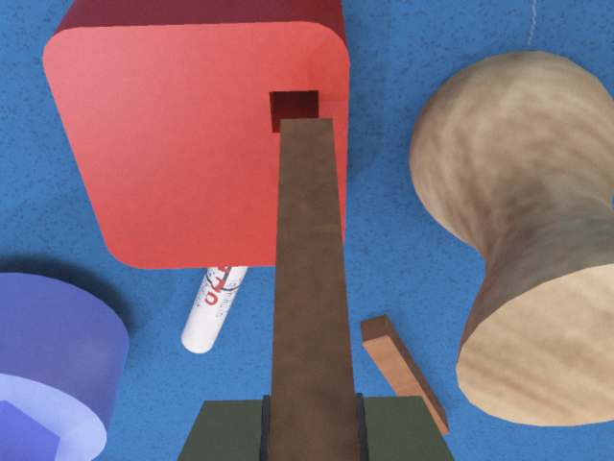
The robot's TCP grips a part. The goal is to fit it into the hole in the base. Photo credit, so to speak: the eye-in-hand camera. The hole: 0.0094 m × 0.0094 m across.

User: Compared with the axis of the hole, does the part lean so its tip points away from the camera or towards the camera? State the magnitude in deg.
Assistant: 1 degree away
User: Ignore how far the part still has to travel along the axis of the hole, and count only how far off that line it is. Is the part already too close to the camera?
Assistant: Yes
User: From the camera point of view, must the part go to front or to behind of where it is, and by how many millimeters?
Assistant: To behind, 1.2 mm
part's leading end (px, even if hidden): [307, 138]
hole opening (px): [294, 112]
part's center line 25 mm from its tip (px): [309, 232]
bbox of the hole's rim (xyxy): [269, 90, 319, 132]
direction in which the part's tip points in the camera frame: [-0.01, -0.68, 0.74]
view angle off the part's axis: 34 degrees
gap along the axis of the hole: 10.7 mm
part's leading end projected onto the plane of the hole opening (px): [306, 106]
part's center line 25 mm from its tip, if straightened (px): [309, 235]
